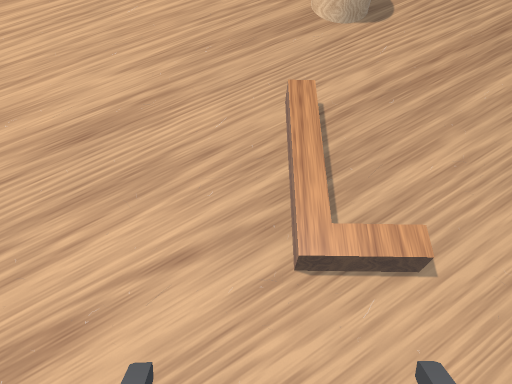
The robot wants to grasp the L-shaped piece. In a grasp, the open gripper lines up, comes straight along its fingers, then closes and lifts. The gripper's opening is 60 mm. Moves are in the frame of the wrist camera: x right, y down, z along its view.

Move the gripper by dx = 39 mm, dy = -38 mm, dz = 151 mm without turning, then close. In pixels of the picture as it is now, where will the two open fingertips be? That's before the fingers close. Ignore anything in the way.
(282, 195) and (379, 196)

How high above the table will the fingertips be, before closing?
4 mm

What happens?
It's held firmly, and lifts cleanly.
